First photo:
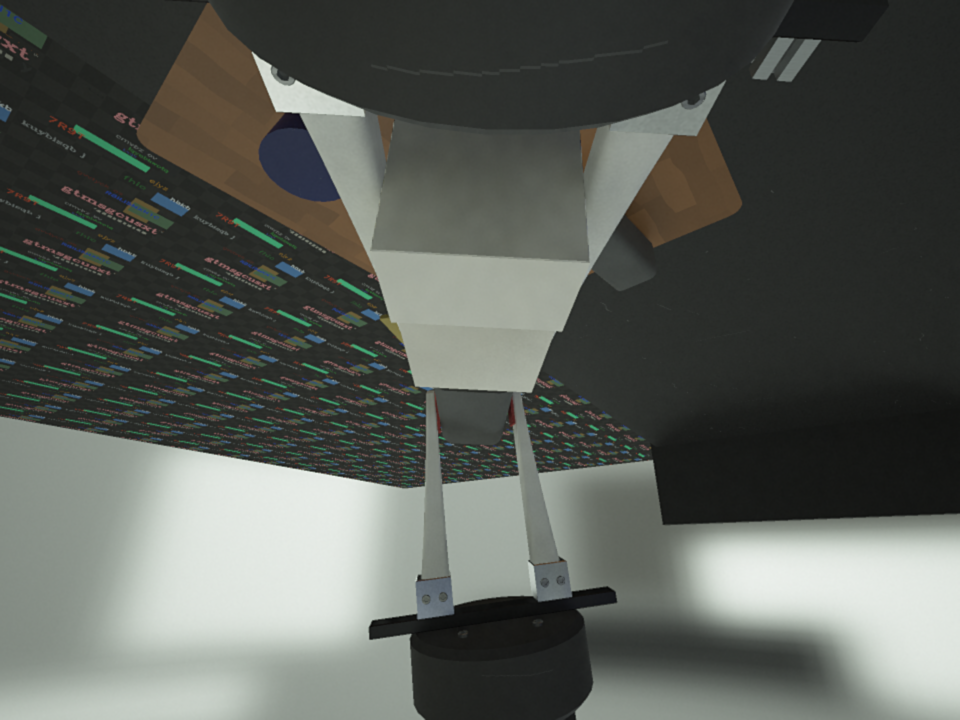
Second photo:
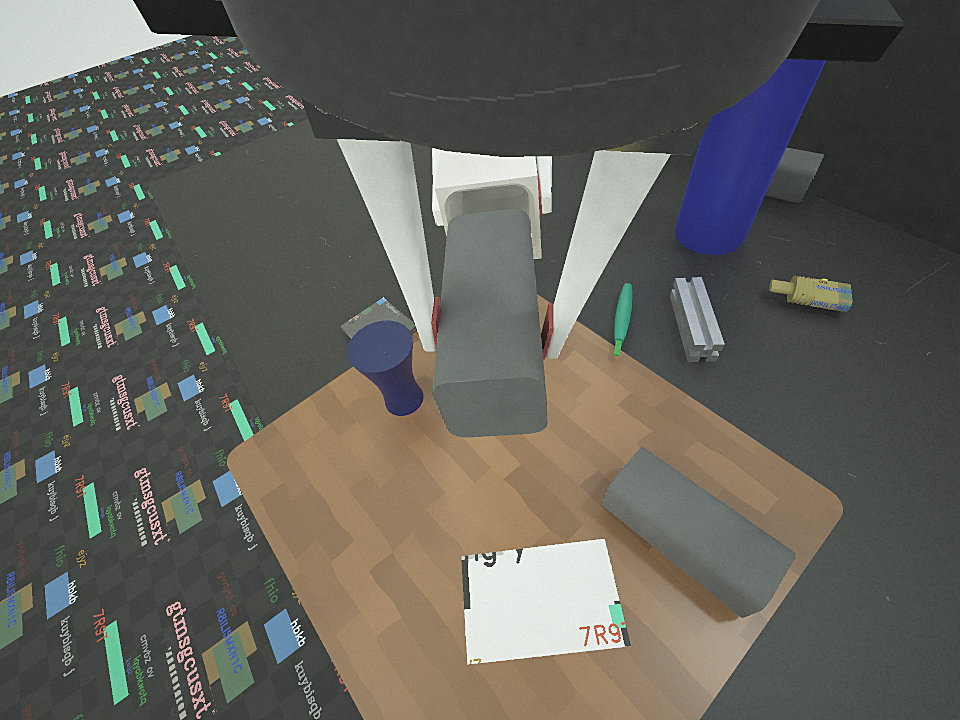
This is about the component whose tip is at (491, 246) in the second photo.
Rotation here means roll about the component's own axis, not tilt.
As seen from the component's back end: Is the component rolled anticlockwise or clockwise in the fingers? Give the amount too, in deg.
9 deg anticlockwise
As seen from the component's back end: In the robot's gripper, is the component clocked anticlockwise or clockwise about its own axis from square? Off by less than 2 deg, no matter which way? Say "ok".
Anticlockwise
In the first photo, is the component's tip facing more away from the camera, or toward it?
Toward
